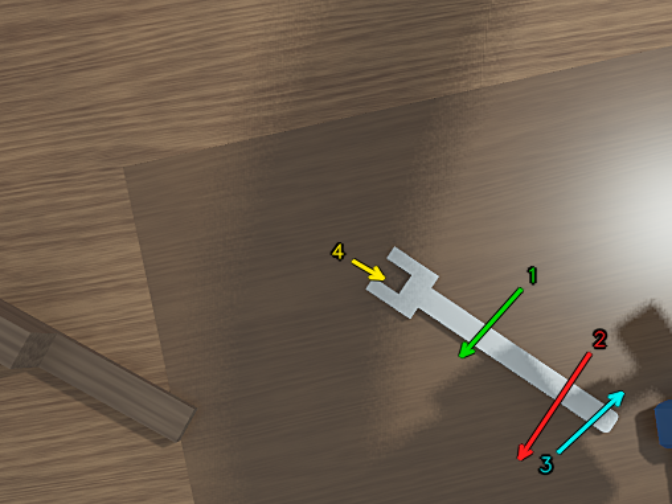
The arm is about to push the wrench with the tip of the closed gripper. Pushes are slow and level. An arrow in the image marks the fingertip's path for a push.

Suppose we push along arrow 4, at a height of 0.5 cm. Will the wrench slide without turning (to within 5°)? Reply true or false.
true
